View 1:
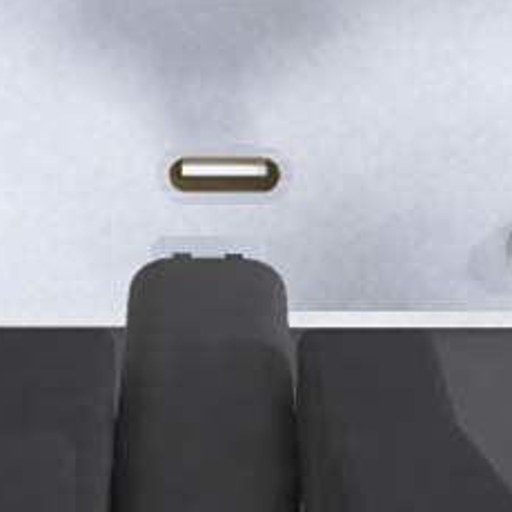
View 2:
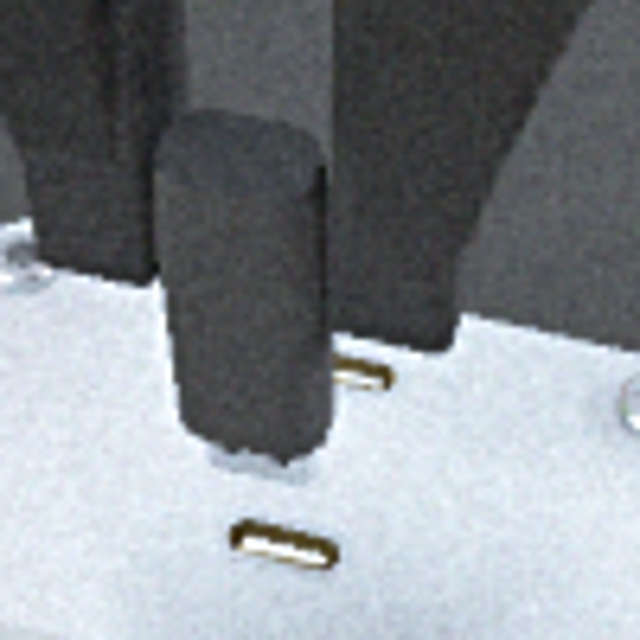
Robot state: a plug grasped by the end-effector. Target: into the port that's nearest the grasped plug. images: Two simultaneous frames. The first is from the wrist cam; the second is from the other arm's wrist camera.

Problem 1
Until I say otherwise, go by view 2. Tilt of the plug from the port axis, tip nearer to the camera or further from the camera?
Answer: Further

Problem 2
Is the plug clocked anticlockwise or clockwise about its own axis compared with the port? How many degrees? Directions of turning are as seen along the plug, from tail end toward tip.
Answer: 0 deg

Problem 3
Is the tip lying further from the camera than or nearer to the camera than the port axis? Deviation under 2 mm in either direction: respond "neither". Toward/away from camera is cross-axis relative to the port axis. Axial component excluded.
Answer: neither

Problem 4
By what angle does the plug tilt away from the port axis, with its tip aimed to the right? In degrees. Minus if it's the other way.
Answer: 2

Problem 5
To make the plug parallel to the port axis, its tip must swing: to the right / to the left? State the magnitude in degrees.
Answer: Left, 2 deg

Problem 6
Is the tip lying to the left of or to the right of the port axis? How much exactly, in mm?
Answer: Left, 2 mm

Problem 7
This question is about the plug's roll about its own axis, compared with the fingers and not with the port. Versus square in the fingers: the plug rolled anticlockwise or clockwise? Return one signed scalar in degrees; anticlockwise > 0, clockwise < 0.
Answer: 0
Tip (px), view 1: [207, 249]
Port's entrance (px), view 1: [224, 174]
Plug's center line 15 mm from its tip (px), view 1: [206, 364]
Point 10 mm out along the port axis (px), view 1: [227, 230]
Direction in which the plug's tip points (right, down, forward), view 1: [0.00, -0.27, 0.96]
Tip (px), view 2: [261, 464]
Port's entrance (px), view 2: [284, 545]
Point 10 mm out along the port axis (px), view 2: [284, 472]
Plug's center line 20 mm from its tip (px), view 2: [249, 302]
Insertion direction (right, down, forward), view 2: [-0.05, 0.68, 0.73]
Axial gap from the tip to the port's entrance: 12 mm
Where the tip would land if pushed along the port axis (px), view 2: [263, 549]
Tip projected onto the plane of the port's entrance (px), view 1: [206, 183]

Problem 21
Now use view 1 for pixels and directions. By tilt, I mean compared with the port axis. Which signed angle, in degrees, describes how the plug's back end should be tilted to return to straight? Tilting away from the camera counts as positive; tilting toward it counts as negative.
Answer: -3°

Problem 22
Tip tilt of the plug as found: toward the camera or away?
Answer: As found, the tip is tilted 3° toward the camera.
